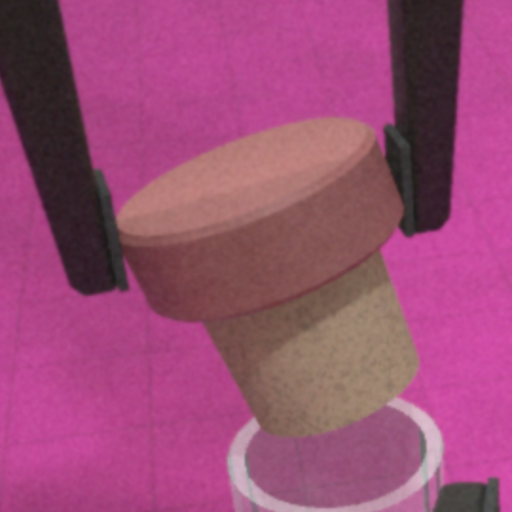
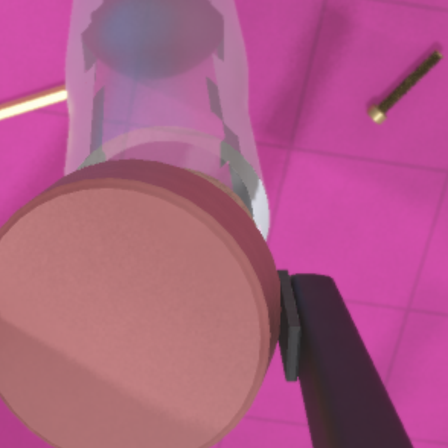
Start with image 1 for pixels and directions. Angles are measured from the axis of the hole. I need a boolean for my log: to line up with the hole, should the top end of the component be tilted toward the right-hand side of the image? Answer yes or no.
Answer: yes
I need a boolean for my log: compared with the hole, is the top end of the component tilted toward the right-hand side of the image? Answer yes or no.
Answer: no
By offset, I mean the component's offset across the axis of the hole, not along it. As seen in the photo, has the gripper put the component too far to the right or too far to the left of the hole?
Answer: It has put it too far to the right.
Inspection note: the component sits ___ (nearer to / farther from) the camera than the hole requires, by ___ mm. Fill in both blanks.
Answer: Farther from, 1.0 mm
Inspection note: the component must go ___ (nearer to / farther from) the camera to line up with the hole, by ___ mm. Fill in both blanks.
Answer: Nearer to, 1.0 mm
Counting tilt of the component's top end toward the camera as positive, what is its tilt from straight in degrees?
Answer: -8°
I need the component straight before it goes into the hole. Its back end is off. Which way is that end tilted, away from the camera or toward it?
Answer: Away from the camera.
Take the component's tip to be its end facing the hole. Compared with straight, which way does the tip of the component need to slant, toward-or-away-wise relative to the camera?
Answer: Away from the camera
